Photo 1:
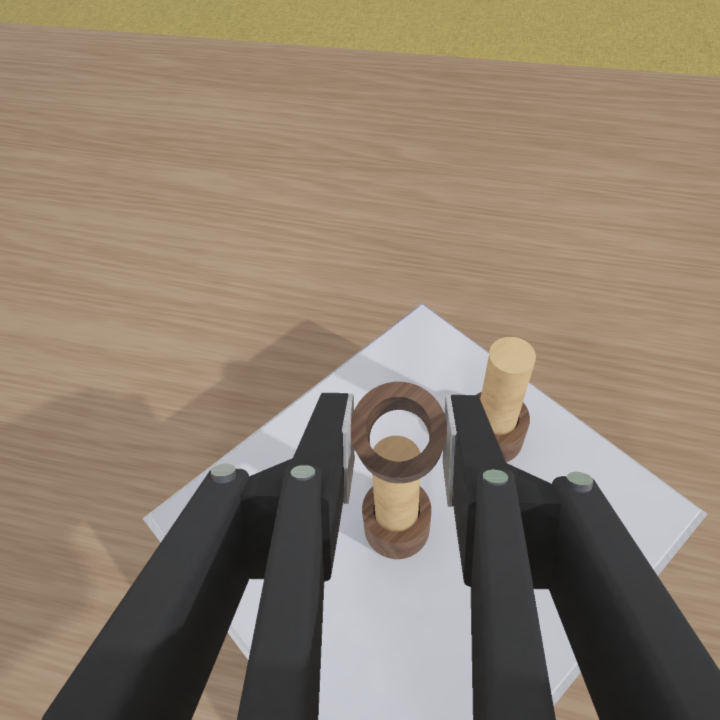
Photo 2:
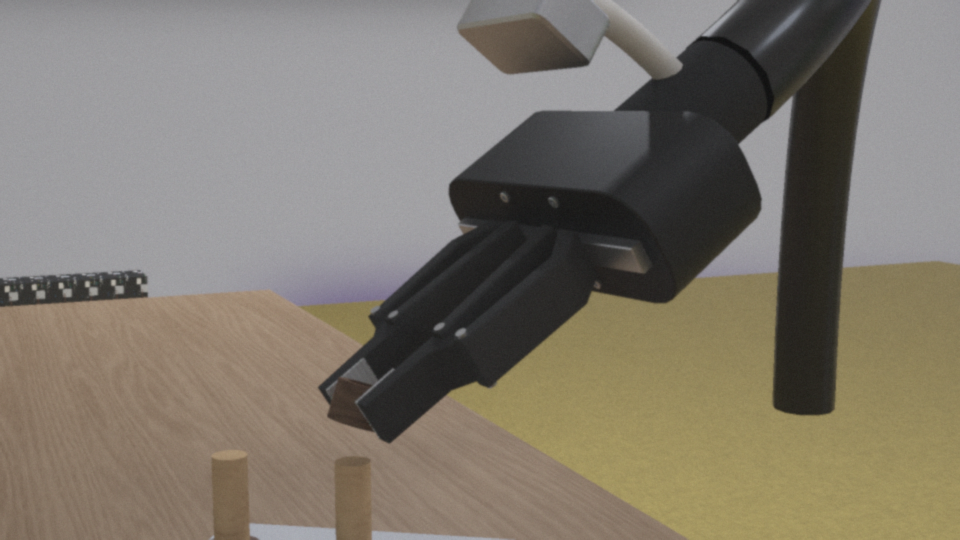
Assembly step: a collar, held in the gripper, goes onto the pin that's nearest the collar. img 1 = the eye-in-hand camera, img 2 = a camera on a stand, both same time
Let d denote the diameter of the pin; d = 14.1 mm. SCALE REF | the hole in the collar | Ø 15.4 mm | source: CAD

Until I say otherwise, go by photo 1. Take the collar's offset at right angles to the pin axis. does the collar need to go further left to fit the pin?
yes

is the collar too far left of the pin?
no

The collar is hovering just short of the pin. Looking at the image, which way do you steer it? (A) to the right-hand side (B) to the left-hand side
B

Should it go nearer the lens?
No

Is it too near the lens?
Yes

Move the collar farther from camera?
Yes

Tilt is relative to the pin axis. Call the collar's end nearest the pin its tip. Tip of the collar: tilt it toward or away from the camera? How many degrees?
Toward, 20°

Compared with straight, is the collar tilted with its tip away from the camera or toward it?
It's tilted with its tip away from the camera.

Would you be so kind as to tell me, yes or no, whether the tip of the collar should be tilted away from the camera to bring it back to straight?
No
